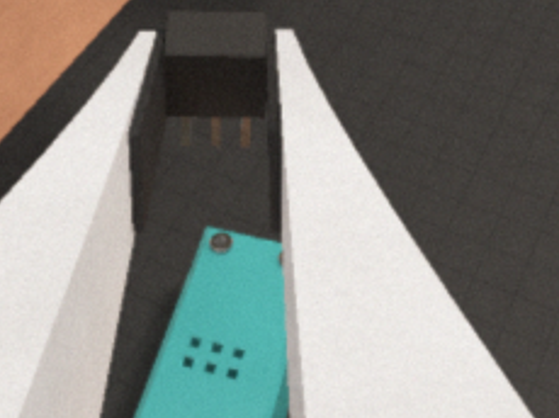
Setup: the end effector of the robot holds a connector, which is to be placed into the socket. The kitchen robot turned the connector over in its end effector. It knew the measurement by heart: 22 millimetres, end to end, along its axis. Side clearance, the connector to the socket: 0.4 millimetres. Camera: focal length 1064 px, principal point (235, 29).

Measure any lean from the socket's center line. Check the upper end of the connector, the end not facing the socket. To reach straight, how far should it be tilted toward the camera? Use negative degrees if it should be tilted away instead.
4°
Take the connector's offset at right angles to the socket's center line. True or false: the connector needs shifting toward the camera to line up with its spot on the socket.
False
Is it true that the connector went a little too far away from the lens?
No
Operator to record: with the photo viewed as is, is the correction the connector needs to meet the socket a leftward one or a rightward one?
Leftward
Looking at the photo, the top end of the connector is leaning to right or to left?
right
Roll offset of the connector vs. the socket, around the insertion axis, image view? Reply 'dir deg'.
ccw 16
